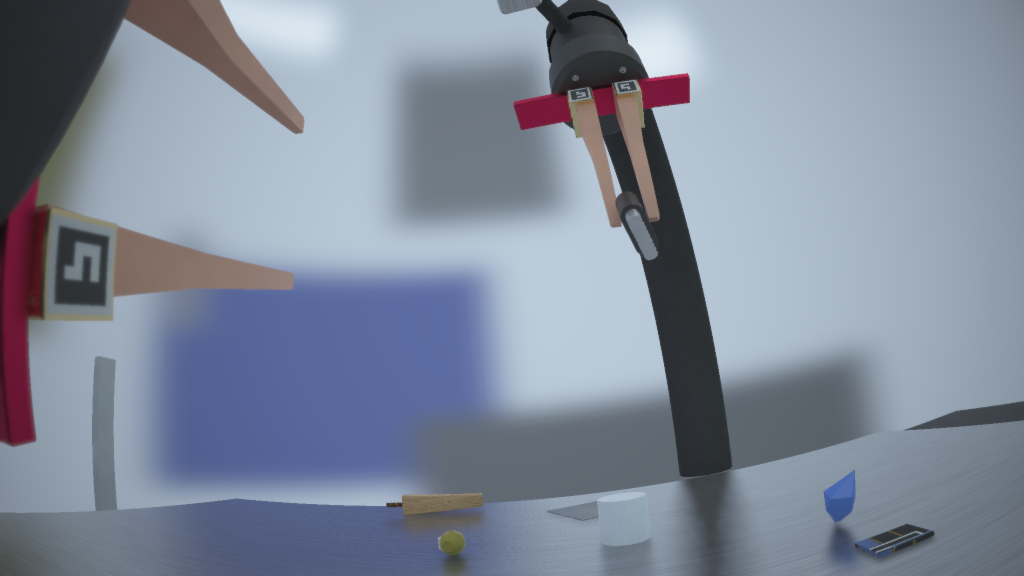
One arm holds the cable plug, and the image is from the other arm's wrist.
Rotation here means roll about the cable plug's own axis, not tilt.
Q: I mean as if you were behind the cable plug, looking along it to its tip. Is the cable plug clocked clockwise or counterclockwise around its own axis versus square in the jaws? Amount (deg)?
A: 18° clockwise
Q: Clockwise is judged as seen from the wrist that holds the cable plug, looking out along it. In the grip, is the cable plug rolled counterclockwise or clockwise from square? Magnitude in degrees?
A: 18° clockwise
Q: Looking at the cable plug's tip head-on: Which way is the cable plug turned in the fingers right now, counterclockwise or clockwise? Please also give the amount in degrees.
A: 18° counterclockwise
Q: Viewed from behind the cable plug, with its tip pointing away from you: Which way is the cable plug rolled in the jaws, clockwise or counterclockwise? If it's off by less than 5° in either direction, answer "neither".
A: Clockwise
